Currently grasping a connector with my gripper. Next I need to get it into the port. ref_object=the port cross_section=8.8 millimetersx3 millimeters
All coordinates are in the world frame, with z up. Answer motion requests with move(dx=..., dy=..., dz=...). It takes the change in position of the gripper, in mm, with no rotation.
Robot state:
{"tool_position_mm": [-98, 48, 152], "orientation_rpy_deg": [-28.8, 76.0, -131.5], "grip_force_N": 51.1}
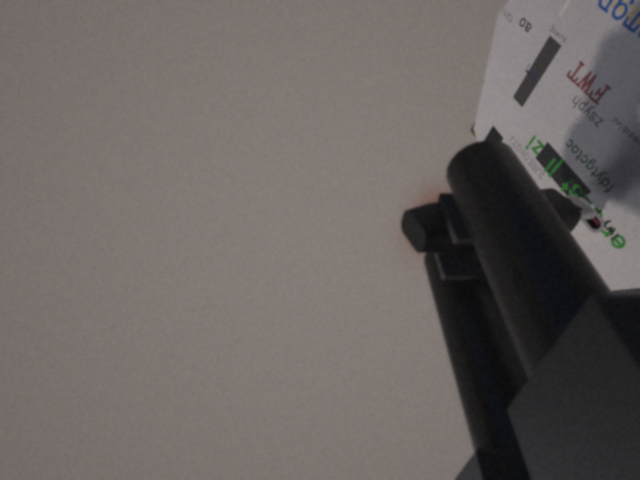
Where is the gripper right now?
[-98, 48, 152]
